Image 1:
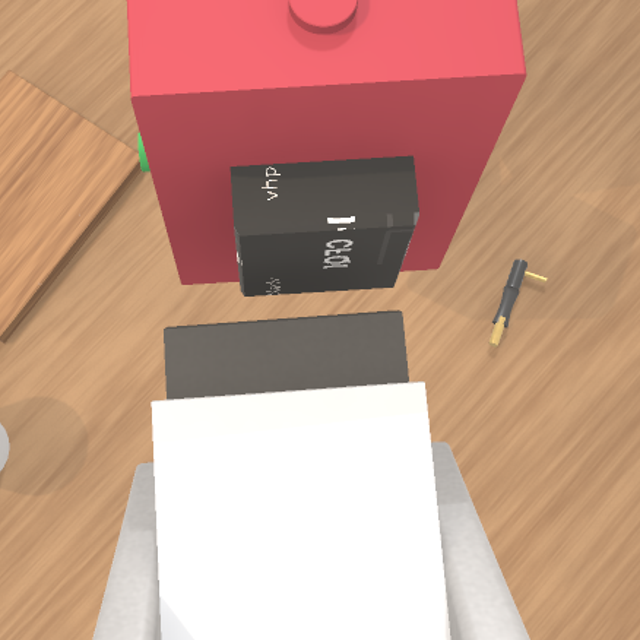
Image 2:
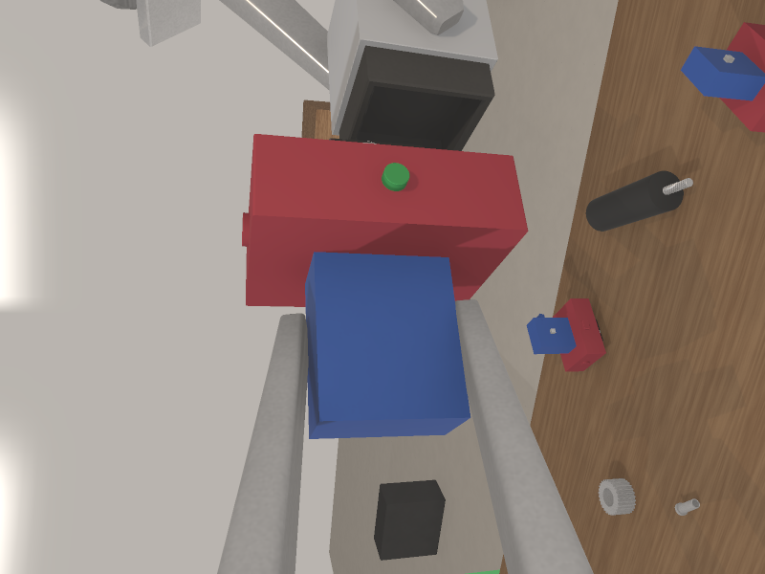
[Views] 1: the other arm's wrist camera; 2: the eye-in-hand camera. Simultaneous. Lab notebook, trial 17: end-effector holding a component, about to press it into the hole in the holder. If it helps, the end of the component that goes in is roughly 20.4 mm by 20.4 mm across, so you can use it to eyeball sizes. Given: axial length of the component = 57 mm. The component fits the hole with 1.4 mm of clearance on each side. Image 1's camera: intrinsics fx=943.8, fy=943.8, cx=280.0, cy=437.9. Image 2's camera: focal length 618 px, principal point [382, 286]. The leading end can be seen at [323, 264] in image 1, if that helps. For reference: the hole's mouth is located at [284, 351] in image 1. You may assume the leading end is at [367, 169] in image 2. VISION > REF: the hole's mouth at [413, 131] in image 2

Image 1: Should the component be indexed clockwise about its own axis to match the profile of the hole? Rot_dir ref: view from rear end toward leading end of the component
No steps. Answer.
yes
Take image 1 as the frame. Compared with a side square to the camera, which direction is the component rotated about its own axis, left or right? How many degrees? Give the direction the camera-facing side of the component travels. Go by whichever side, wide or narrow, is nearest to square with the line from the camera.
right, 4.6°
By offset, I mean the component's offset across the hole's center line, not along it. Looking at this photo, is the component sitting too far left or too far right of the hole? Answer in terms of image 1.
It's sitting too far right.
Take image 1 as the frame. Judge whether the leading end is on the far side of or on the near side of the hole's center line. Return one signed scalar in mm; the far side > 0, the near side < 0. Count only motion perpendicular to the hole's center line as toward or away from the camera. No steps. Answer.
-9.7
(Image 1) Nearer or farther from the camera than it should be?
nearer
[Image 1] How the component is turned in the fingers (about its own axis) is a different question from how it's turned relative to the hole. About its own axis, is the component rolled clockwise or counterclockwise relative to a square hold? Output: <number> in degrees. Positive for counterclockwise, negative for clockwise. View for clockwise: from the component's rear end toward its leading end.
-14.6
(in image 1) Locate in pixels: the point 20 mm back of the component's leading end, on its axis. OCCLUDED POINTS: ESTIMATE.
[310, 112]
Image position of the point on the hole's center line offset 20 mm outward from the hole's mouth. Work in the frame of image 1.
[274, 206]
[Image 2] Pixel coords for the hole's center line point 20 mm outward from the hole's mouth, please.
[422, 208]
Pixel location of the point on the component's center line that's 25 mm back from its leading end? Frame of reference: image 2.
[375, 271]
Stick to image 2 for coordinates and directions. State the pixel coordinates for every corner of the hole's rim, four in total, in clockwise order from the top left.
[375, 88], [482, 101], [444, 167], [351, 158]
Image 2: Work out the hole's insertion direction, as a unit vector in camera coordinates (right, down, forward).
[-0.08, -0.91, 0.42]
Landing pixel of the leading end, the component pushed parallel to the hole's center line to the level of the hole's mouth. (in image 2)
[364, 141]
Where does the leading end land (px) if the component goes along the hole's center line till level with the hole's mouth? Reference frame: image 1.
[327, 324]
